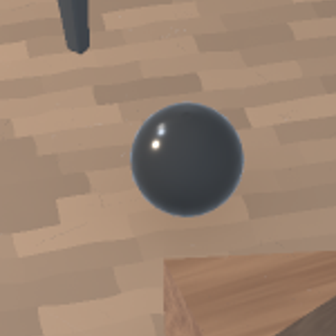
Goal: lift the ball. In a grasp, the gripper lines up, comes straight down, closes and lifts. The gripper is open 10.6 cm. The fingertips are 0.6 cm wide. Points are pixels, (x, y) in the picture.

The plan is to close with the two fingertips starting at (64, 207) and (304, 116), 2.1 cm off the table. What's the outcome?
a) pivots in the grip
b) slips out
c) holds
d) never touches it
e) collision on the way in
c
